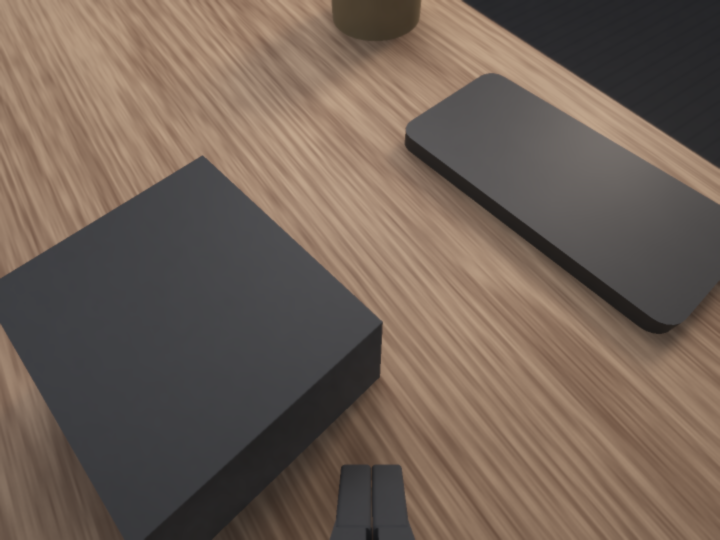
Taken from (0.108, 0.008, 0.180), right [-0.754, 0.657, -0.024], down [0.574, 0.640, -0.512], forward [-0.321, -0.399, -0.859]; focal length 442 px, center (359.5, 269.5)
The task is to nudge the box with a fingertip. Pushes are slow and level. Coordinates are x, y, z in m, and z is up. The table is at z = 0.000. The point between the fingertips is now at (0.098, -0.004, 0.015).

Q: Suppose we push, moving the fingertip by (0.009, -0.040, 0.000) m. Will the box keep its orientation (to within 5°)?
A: Yes

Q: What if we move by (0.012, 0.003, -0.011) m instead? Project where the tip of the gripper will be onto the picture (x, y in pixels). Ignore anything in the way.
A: (351, 516)
